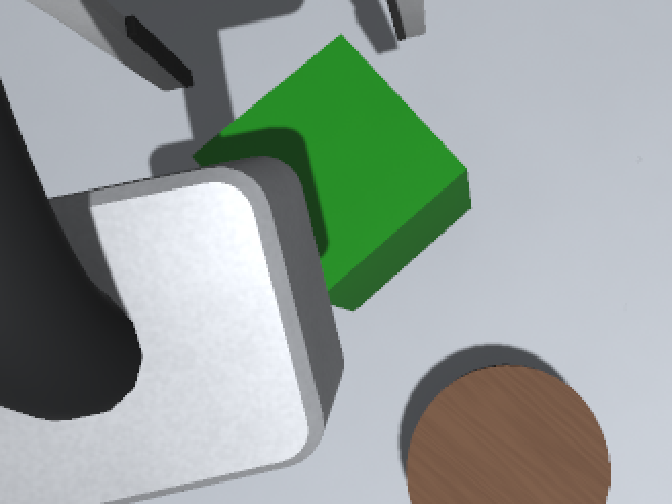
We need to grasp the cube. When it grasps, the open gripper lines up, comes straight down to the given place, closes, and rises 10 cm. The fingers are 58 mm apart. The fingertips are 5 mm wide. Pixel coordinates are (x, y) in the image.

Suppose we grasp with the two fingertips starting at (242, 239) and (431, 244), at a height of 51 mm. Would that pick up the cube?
No
